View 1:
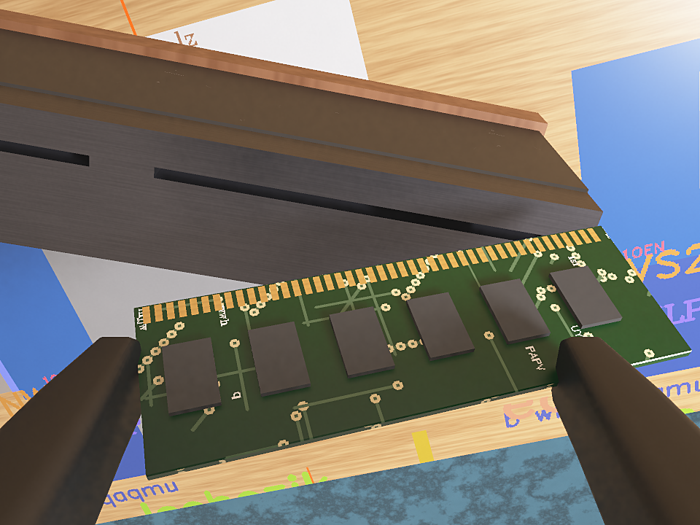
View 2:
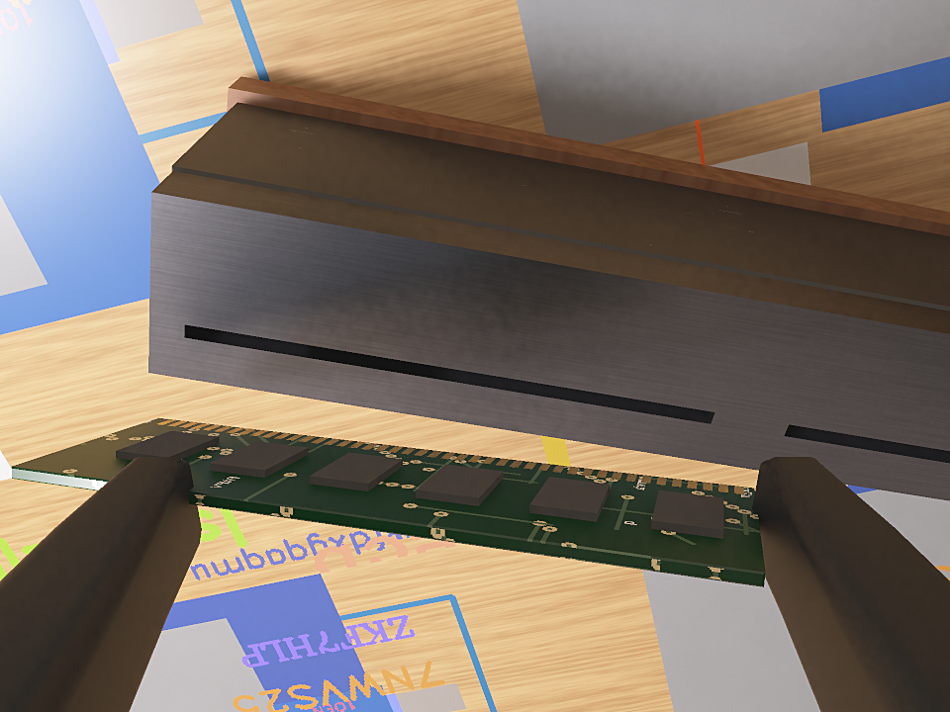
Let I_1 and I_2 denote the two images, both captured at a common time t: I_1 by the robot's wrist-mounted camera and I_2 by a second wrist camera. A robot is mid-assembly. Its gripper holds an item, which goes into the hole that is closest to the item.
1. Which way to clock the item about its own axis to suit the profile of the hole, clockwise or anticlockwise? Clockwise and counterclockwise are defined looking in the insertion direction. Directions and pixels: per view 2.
clockwise
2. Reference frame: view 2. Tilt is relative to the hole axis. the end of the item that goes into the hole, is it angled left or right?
right
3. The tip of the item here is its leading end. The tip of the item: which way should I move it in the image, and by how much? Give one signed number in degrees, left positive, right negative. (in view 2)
16.6°
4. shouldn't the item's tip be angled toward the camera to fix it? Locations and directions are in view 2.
yes
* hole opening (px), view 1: (364, 209)
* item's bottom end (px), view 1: (385, 265)
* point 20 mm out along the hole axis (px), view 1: (367, 251)
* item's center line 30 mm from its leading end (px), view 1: (441, 404)
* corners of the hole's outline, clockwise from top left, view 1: (161, 168), (559, 238), (556, 248), (160, 179)
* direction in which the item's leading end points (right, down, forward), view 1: [-0.26, -0.73, 0.63]
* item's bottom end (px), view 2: (430, 454)
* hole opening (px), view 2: (455, 375)
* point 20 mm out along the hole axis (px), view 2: (453, 441)
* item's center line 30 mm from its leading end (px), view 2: (348, 517)
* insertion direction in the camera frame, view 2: [0.00, -0.48, 0.88]
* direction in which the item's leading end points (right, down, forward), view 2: [0.26, -0.13, 0.96]
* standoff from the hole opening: 24.4 mm
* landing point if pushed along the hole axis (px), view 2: (436, 372)
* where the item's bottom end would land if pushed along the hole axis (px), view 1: (379, 212)
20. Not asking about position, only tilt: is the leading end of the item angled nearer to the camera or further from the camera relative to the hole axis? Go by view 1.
nearer
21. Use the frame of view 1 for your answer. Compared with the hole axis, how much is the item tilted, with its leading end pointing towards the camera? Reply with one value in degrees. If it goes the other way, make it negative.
21.9
